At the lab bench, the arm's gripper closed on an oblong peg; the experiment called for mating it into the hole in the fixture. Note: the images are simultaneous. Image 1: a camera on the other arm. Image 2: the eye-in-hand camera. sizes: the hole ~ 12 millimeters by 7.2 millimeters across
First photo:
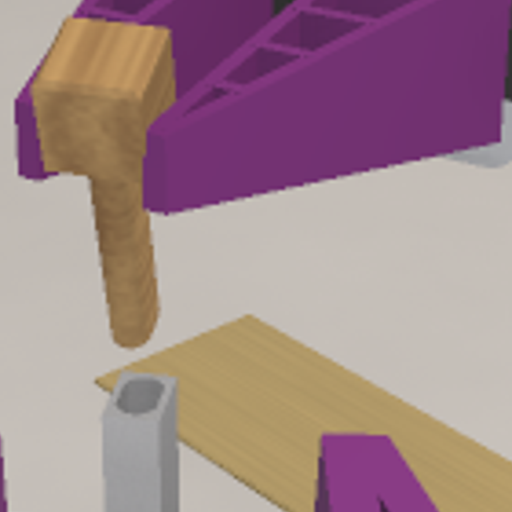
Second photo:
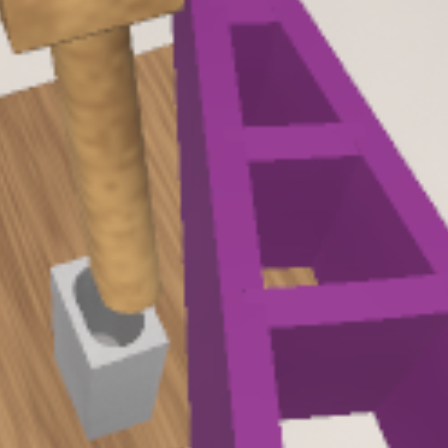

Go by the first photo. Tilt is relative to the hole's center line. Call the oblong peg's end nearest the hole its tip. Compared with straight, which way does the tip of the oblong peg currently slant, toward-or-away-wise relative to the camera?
Away from the camera
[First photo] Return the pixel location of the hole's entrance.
[140, 395]
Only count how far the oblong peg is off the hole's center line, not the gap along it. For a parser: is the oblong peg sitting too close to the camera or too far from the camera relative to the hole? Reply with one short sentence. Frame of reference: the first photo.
It is too far from the camera.
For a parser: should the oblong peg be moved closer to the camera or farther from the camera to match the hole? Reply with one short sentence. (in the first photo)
It should be moved closer to the camera.
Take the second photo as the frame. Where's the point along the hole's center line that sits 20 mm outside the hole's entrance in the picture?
[113, 242]
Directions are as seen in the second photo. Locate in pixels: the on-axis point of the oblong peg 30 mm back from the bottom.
[95, 80]
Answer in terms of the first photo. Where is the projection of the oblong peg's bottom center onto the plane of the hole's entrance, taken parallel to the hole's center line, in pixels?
[137, 389]
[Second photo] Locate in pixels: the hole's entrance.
[108, 304]
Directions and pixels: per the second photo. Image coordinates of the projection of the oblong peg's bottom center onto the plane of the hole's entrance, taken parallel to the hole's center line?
[120, 314]
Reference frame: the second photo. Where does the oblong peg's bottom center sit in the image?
[125, 275]
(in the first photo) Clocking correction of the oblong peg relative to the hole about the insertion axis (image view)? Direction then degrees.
CCW 4 deg
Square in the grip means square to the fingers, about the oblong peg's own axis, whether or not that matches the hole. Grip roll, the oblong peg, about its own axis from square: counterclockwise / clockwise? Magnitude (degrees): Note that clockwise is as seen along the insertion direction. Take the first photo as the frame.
Counterclockwise, 15 degrees
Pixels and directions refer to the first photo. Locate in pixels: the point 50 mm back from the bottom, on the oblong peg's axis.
[107, 102]
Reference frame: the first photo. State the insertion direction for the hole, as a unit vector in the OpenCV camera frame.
[0.01, 0.91, 0.42]
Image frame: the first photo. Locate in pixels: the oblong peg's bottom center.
[135, 322]
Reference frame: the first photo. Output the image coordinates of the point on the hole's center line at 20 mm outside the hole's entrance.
[137, 293]
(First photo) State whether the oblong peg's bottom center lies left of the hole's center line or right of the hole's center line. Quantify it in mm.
Left, 0.4 mm
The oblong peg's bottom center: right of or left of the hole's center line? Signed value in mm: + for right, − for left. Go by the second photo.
1.6
